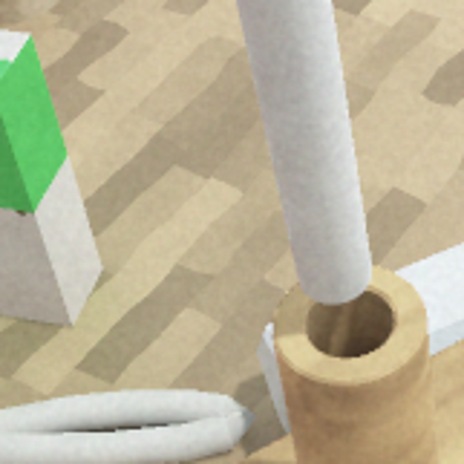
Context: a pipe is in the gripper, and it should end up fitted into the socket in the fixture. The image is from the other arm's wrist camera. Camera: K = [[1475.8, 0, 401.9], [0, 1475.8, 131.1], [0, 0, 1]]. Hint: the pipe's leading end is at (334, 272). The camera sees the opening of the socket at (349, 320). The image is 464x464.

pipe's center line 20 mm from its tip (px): (313, 159)
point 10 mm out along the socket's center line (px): (340, 259)
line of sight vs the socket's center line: 40°
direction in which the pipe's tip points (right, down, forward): [0.07, 0.63, 0.77]
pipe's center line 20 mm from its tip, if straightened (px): (315, 140)
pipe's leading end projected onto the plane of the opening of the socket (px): (339, 301)
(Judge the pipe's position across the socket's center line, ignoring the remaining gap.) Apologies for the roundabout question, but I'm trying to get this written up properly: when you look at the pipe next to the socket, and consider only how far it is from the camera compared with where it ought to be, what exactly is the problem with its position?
It's too far from the camera
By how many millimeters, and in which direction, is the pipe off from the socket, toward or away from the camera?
2.9 mm away from the camera
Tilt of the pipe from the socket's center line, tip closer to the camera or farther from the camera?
farther
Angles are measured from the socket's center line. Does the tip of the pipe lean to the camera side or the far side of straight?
It leans to the far side, by 7°.
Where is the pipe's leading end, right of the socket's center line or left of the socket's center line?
left
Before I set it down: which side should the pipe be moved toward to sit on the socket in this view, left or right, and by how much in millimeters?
Right, 0.8 millimeters
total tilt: 8°
